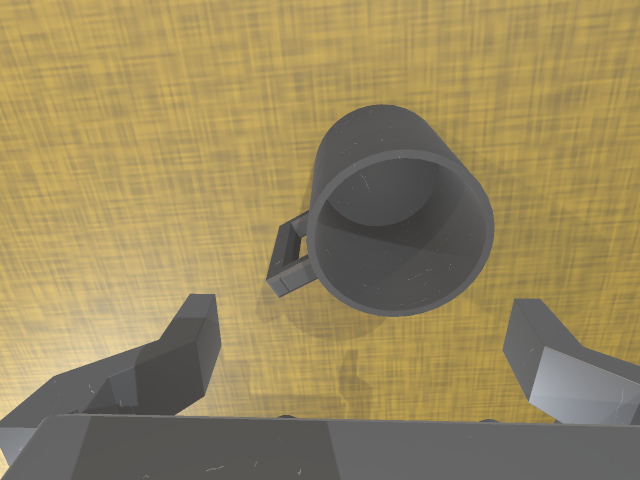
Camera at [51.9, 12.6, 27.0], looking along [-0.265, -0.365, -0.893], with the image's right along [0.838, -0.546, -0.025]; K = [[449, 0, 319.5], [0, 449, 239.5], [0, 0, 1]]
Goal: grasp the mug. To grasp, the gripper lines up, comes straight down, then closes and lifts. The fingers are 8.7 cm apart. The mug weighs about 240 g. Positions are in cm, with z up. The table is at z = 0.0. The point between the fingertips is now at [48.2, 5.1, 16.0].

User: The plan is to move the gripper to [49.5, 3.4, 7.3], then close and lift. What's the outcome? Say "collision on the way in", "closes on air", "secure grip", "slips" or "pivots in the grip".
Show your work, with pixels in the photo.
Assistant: Open fingertips: [301, 222] and [483, 224]
Their height above the table: 7.3 cm
Way in: clear.
The fingers overlap it by 2.4 cm from their tips.
Width at the pads: 7.8 cm
Once gripped, the pads press on it head-on.
Weight: about 240 g
Center of mass: [375, 199], 0.6 cm horizontally from the middle of where it's gripped
The pads can hold that.
Answer: secure grip

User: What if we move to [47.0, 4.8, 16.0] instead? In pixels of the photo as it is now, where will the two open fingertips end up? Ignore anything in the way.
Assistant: [192, 343] and [472, 348]

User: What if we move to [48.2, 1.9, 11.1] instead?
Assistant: [291, 300] and [496, 303]

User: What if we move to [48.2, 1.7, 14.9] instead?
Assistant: [285, 367] and [534, 371]

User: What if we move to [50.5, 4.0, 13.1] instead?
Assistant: [305, 263] and [552, 266]

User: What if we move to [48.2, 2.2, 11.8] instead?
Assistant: [285, 306] and [499, 309]

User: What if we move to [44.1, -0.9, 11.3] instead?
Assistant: [253, 383] and [439, 386]

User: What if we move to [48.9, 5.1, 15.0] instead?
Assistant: [242, 290] and [517, 294]
